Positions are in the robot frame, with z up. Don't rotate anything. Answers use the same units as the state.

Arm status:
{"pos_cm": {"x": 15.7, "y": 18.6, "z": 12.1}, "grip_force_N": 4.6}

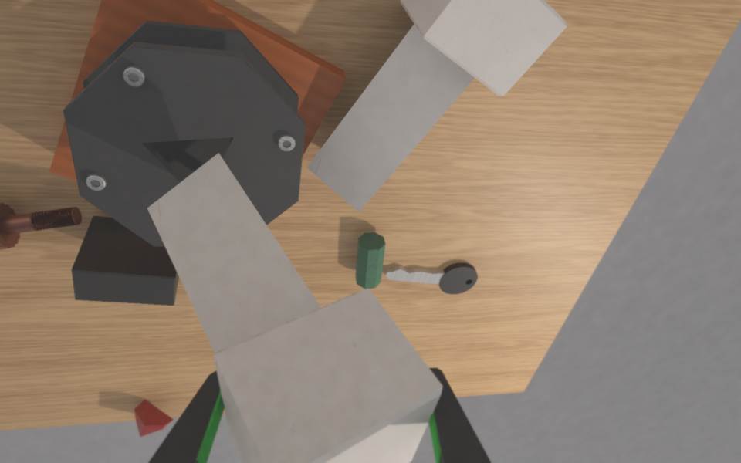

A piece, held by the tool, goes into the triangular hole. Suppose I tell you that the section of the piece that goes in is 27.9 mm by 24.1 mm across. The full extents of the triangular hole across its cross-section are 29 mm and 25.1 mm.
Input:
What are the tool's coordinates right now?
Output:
{"x": 15.7, "y": 18.6, "z": 12.1}
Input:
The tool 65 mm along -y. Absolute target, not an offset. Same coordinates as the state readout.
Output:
{"x": 15.7, "y": 12.1, "z": 12.1}
